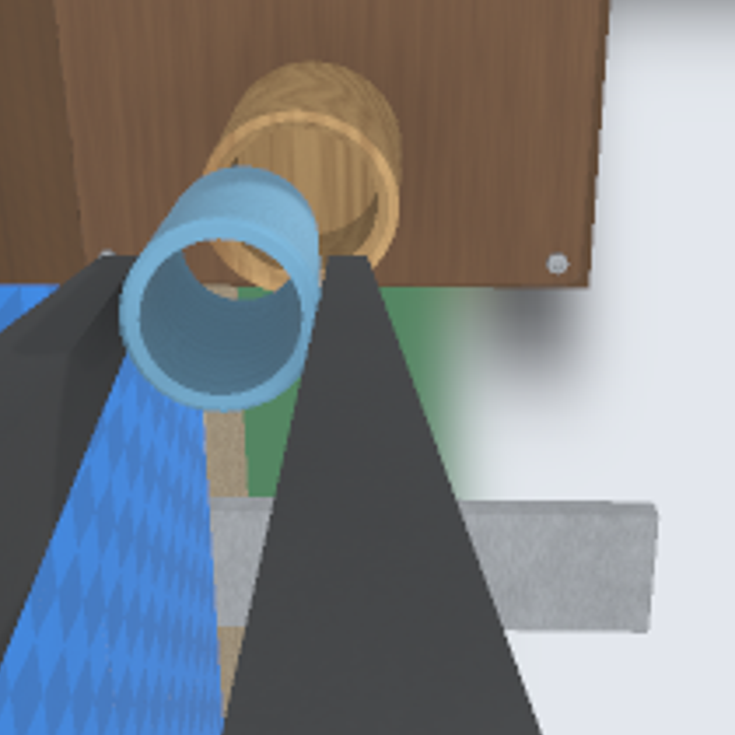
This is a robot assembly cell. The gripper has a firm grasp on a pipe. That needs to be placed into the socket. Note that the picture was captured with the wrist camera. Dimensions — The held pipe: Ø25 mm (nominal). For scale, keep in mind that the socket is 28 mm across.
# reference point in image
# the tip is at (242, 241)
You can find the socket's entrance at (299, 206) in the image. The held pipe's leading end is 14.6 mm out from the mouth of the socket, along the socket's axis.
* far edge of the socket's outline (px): (277, 273)
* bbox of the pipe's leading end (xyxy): [166, 167, 317, 314]
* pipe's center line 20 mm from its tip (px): (234, 269)
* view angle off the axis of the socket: 23 degrees
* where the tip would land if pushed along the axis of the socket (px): (254, 207)
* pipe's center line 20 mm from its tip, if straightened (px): (222, 297)

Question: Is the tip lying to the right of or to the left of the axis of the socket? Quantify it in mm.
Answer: 7.4 mm left

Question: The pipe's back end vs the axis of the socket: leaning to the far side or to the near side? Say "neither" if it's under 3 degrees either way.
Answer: near side

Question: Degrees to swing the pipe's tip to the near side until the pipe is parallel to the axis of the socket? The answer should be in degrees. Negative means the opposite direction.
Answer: 13

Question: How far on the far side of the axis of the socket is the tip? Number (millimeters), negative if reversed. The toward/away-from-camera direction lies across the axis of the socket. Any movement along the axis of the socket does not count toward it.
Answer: 2.7

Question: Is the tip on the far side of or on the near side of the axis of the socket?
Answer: far side

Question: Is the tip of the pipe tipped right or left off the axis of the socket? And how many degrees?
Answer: 1 degree left
